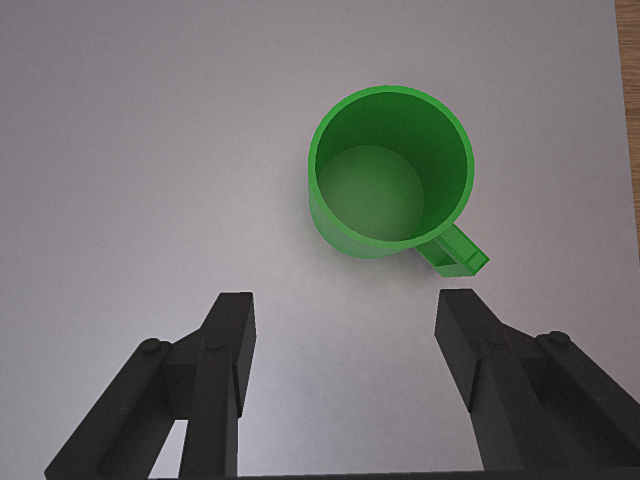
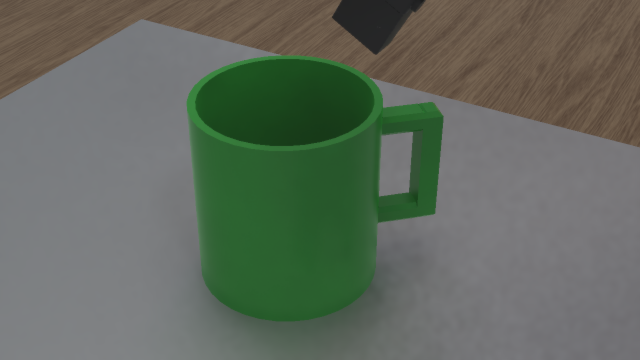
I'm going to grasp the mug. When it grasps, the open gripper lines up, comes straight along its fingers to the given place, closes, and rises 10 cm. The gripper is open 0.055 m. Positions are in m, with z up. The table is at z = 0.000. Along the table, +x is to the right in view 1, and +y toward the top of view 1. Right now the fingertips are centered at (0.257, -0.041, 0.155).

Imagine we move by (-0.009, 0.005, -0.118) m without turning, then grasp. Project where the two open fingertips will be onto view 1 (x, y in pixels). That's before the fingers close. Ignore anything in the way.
(265, 292) and (361, 290)

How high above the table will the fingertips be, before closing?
0.037 m

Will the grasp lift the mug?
No.

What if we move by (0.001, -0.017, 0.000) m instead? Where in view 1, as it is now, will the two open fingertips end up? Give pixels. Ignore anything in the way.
(256, 373) and (440, 370)

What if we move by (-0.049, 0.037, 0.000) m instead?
(95, 195) and (274, 193)

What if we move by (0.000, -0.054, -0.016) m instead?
(258, 479) and (427, 475)

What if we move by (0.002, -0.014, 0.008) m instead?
(257, 369) and (454, 365)
